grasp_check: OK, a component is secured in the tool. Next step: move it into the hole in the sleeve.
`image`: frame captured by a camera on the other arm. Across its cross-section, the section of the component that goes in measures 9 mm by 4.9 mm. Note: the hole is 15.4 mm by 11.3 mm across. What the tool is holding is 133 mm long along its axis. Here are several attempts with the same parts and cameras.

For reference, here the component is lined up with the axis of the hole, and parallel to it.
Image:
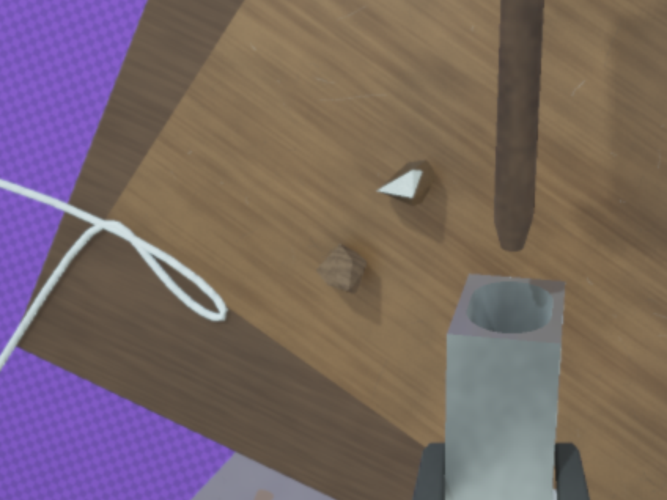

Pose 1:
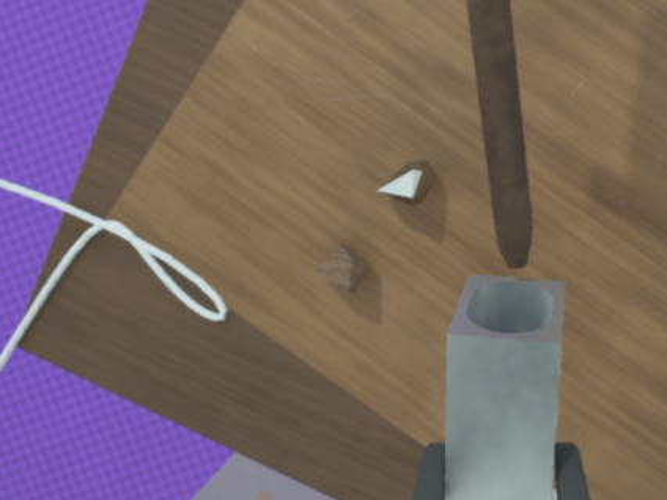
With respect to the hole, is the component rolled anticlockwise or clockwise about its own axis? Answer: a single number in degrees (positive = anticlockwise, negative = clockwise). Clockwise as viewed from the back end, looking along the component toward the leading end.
1
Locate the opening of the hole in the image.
[510, 305]
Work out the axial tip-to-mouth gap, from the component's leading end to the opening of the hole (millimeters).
3.1 mm

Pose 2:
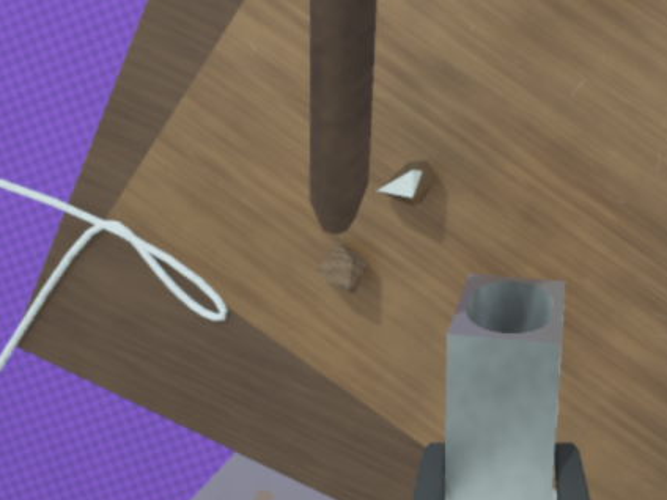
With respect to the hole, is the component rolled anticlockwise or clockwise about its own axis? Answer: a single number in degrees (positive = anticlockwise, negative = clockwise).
-2
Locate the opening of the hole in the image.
[510, 305]
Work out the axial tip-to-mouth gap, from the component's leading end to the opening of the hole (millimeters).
16.7 mm

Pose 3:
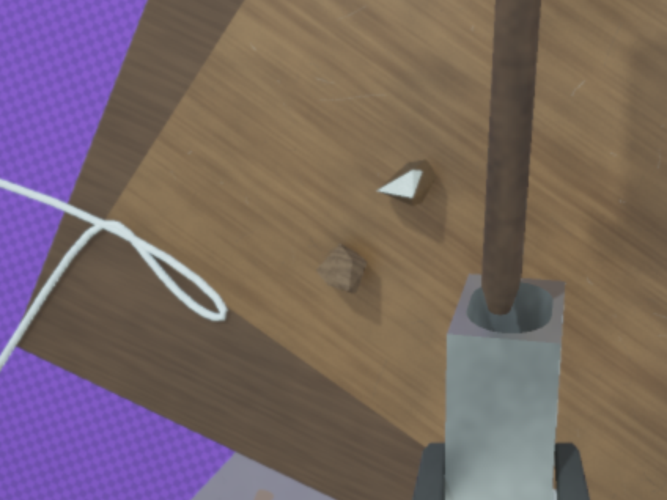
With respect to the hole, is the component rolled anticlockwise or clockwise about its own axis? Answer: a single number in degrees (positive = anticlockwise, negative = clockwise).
0
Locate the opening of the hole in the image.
[510, 305]
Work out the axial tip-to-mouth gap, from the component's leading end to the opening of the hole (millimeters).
0.8 mm
